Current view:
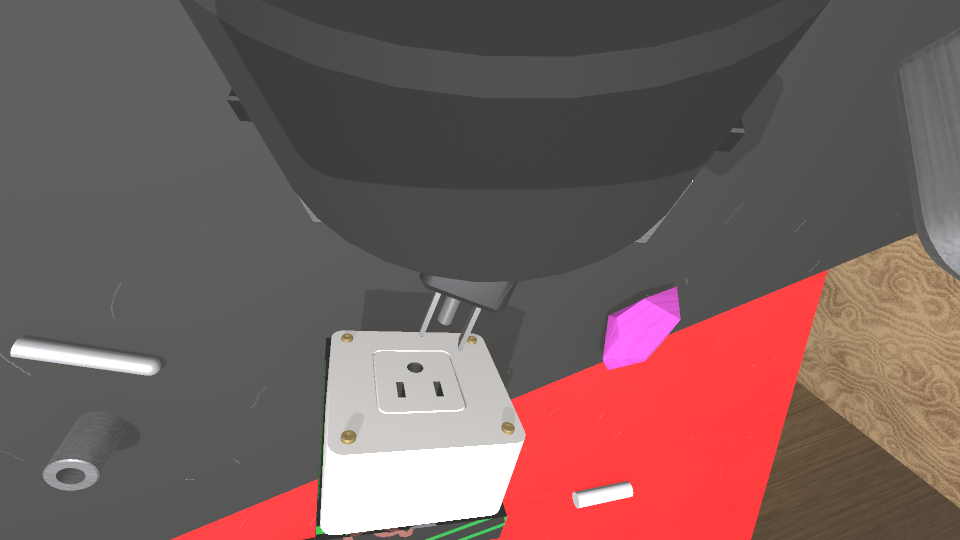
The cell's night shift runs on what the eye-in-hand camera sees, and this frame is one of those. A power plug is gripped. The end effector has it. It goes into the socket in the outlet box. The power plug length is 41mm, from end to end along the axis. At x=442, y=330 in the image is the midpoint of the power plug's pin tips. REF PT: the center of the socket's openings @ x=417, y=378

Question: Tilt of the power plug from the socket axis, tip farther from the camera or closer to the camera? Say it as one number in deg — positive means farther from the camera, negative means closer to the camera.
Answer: -4
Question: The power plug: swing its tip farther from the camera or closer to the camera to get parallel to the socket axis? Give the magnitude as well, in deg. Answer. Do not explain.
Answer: 4° farther
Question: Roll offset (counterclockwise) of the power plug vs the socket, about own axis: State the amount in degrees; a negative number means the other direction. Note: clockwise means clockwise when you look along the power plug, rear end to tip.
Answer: -17
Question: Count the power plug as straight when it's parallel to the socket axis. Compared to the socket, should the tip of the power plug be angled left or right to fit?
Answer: Right.
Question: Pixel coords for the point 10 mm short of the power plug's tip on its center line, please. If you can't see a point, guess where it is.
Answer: x=453, y=304
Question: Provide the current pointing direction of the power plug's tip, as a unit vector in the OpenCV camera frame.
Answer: [-0.38, 0.86, 0.33]
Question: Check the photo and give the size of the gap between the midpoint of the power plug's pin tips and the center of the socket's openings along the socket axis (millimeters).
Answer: 21
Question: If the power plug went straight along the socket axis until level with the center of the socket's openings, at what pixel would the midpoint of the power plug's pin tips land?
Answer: x=431, y=381
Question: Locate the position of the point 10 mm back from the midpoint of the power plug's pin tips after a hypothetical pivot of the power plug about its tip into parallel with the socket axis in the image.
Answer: x=447, y=304
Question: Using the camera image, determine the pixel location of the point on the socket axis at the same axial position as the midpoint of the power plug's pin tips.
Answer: x=427, y=327
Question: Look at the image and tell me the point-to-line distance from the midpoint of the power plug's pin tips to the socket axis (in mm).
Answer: 5
